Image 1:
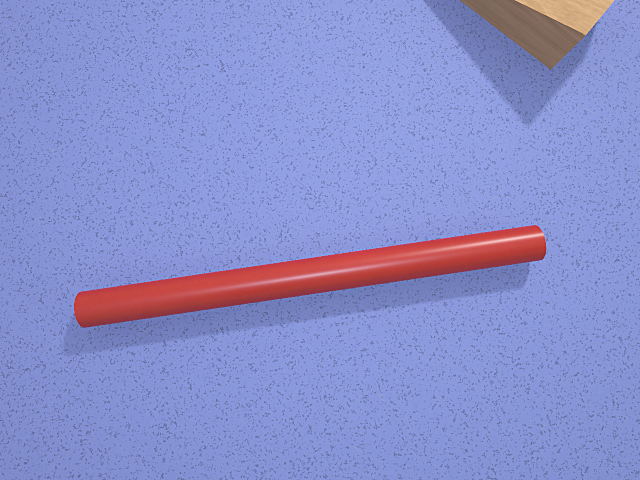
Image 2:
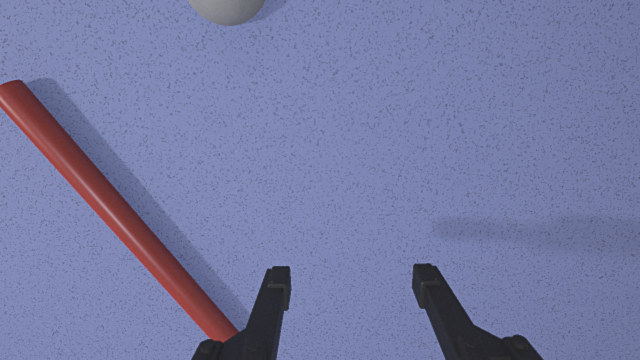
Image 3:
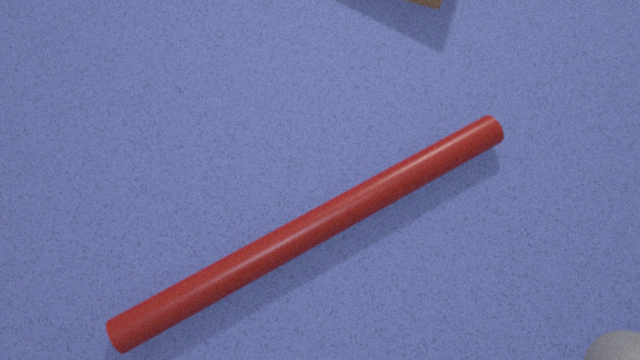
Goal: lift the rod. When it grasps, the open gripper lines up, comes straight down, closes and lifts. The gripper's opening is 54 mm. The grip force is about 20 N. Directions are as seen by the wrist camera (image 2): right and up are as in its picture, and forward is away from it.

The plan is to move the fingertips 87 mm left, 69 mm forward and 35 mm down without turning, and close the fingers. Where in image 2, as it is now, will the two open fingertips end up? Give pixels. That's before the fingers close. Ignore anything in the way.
(164, 302) and (247, 301)

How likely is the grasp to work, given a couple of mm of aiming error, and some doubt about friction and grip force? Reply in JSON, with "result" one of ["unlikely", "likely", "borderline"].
{"result": "borderline"}
